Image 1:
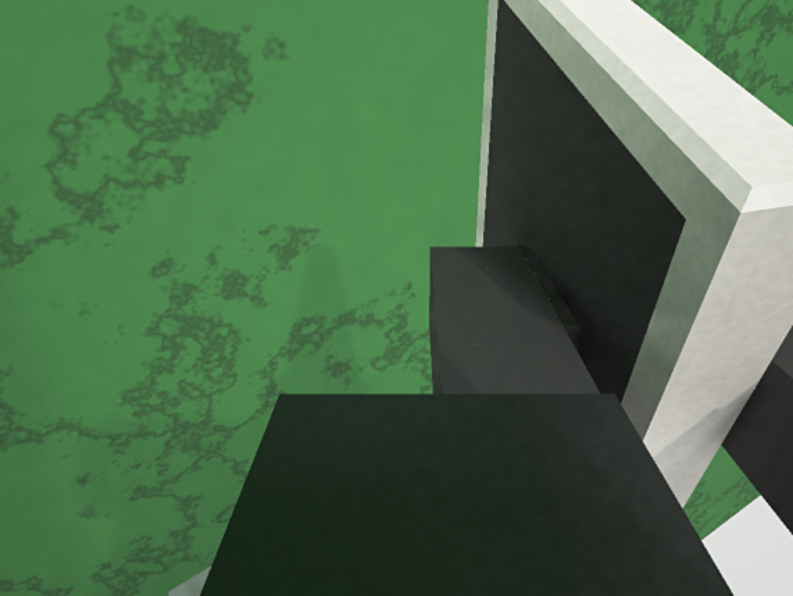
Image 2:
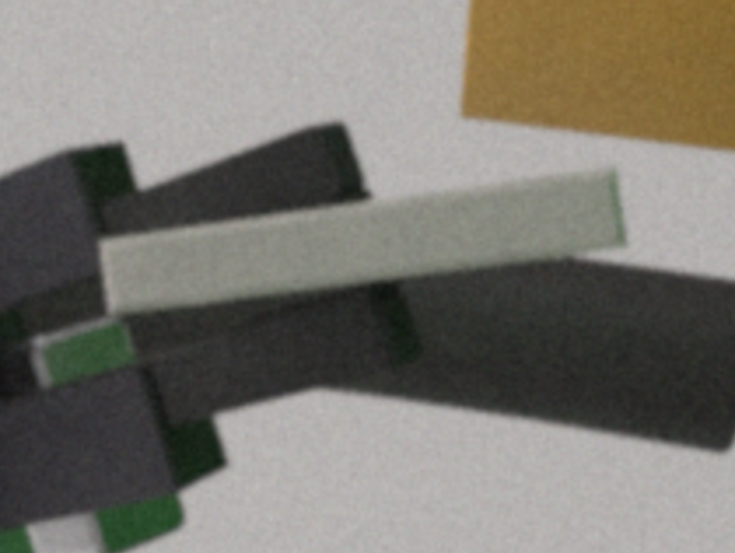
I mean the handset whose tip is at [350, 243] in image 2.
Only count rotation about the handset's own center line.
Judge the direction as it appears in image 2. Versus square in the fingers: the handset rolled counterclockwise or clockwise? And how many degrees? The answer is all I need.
10° clockwise

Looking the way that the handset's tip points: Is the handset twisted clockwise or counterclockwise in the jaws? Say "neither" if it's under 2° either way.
counterclockwise

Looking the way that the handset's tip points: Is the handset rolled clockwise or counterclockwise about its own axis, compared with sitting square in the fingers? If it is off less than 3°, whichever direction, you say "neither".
counterclockwise
